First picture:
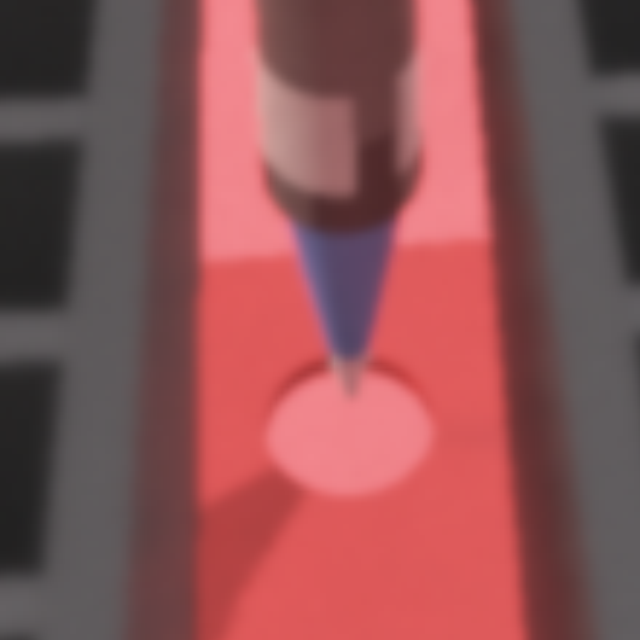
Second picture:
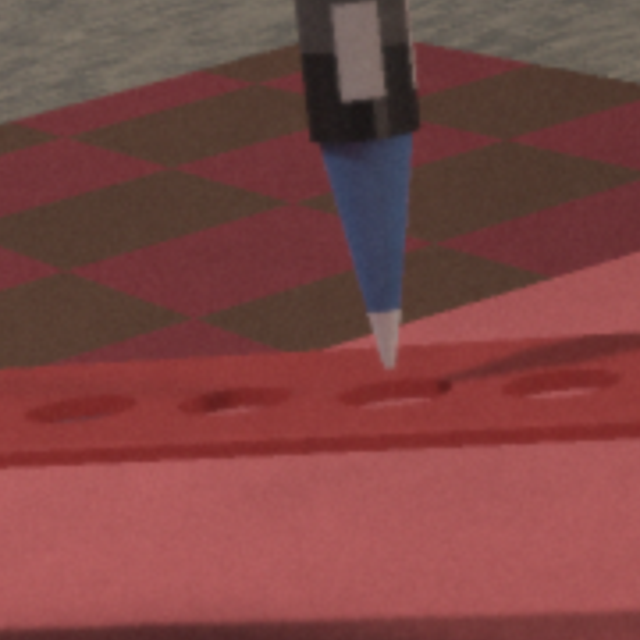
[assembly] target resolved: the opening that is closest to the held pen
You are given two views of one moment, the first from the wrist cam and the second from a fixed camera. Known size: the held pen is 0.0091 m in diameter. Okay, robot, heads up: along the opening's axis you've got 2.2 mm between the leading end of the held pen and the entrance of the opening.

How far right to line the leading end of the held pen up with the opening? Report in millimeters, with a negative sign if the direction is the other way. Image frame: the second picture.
0.2
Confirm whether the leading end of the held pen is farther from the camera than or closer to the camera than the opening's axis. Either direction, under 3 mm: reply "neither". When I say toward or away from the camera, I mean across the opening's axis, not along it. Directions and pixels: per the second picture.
neither
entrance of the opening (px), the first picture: x=349, y=422
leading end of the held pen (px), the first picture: x=351, y=396
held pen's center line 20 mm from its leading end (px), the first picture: x=342, y=162
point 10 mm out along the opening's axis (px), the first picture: x=344, y=309
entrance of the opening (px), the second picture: x=394, y=392
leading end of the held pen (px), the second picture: x=389, y=366
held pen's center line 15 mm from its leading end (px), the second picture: x=370, y=187
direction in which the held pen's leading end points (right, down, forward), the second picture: [0.12, 0.94, 0.31]
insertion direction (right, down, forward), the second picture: [0.12, 0.94, 0.31]
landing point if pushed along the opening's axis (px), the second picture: x=392, y=392
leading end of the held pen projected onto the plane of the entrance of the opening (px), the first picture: x=352, y=420
